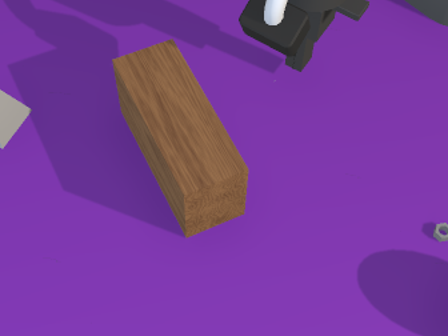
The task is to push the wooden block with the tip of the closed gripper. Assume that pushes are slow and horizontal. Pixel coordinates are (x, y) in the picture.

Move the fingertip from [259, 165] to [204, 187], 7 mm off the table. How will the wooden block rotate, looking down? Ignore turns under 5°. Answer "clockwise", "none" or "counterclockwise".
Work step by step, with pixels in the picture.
In the picture, it goes mostly left.
The center of mass is at [179, 138]. Projected to the push's height, it's at [180, 156].
The push's line passes below the center of mass.
Pushing left, below the center of mass, turns it clockwise.
Answer: clockwise
